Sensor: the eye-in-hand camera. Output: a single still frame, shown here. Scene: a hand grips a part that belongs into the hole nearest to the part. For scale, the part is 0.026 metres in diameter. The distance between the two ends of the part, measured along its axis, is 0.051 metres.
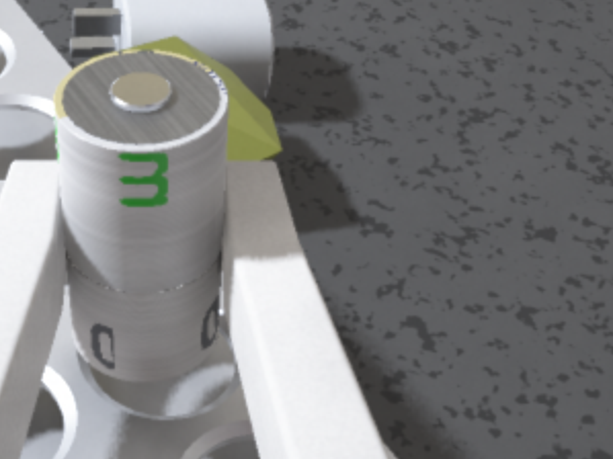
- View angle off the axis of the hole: 41°
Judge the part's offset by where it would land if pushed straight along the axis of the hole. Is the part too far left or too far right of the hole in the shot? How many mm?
Left, 3.4 mm
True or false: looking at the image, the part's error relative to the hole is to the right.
False
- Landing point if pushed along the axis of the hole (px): (143, 350)
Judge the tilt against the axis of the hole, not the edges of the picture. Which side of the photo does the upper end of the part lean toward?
The left.
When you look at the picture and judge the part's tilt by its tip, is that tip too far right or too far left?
The tip is too far right.
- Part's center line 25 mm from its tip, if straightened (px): (154, 224)
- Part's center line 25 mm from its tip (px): (143, 222)
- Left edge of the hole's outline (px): (88, 343)
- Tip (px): (145, 327)
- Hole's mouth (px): (162, 350)
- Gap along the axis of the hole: 6.2 mm
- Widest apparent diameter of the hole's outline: 148 px
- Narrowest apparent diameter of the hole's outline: 113 px
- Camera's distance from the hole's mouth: 20.3 cm
